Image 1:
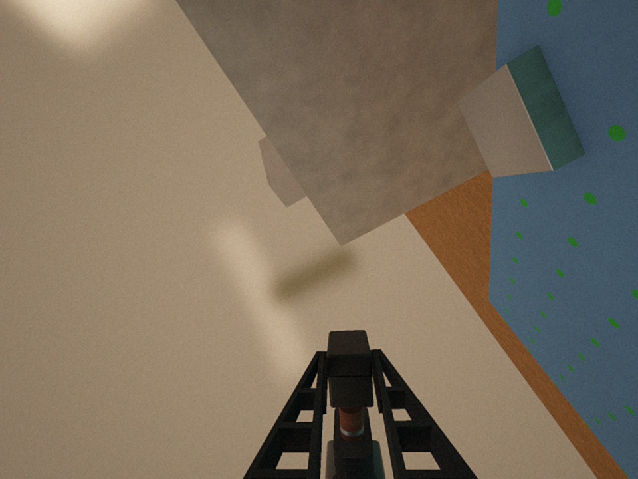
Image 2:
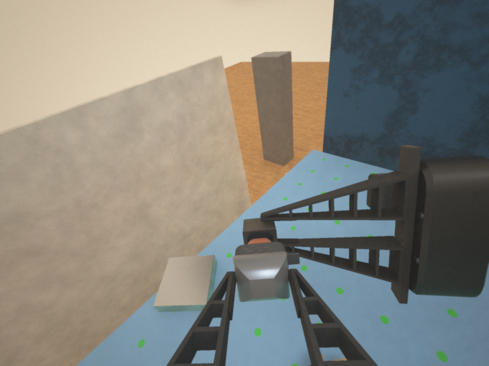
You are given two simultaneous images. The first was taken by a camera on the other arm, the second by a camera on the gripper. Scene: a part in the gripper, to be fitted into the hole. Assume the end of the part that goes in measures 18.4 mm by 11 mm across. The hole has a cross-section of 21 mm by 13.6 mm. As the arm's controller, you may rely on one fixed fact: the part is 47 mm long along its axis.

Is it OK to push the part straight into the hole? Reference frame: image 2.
Yes. It's lined up and straight, so push it straight in.
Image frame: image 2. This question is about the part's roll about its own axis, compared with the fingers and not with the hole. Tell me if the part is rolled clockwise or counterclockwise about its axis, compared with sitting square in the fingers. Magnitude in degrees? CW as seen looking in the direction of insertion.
3° counterclockwise
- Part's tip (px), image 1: (350, 401)
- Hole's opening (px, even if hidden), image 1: (350, 389)
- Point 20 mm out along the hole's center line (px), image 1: (353, 428)
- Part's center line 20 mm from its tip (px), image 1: (352, 439)
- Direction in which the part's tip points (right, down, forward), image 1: [-0.07, -0.99, -0.10]
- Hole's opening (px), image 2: (260, 241)
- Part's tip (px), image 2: (259, 244)
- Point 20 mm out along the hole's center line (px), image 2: (261, 255)
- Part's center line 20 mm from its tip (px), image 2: (260, 260)
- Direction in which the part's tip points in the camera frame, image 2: [0.04, -0.26, 0.97]
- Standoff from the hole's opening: 6.6 mm
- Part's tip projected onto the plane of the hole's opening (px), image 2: (259, 240)
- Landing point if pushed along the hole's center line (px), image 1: (349, 388)
